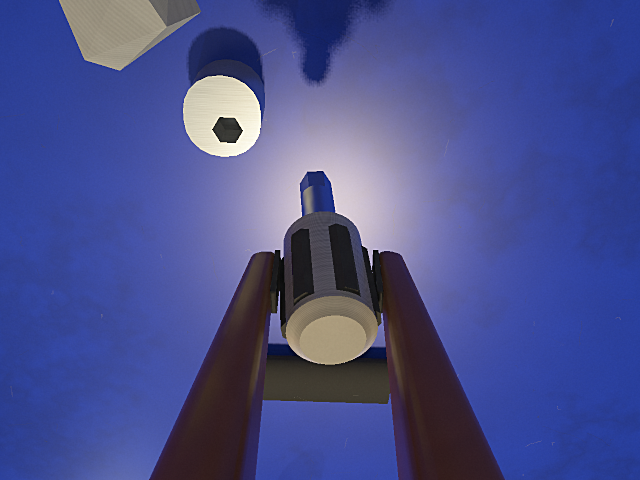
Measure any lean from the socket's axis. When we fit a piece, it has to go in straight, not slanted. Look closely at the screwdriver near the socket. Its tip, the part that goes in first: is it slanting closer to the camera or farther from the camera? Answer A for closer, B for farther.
A

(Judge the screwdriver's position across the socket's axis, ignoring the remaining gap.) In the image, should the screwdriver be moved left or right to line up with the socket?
Left

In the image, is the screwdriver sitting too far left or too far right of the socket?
Right

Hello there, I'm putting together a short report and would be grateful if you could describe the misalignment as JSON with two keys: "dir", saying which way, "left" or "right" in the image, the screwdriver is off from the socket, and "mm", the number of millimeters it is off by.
{"dir": "right", "mm": 30.5}

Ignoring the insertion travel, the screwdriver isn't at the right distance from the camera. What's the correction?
Bring it closer to the camera.

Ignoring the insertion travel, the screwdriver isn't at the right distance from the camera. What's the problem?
It's too far from the camera.

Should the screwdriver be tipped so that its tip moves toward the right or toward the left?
Its tip should move toward the right.

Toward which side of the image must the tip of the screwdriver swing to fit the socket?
Right

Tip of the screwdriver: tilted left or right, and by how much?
Left by 4.6°
